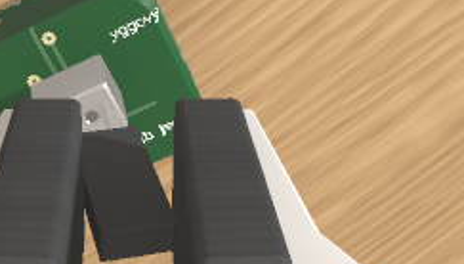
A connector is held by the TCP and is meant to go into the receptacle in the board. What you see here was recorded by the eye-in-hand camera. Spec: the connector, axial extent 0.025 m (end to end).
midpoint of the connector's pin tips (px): [90, 106]
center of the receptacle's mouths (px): [80, 122]
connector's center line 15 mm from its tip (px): [116, 180]
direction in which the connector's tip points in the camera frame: [-0.24, -0.44, 0.87]
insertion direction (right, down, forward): [-0.12, -0.36, 0.93]
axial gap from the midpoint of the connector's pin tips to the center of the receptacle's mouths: 0 mm
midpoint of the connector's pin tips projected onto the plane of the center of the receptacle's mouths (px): [90, 104]
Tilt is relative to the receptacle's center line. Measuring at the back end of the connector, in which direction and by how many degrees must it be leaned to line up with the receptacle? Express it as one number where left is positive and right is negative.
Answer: +6.4°
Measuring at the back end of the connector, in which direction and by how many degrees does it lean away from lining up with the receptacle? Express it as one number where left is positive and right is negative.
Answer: -6.4°
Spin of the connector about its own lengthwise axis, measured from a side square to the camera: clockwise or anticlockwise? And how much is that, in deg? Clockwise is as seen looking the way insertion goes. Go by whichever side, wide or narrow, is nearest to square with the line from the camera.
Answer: clockwise, 15.4°
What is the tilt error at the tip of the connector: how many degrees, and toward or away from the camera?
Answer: 6.2° toward the camera
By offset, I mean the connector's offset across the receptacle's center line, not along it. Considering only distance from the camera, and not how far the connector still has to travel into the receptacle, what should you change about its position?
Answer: Move it farther from the camera
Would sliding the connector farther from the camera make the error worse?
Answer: No
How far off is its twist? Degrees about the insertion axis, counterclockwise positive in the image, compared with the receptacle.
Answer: -25.2
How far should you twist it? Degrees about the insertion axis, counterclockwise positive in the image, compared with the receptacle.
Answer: +25.2
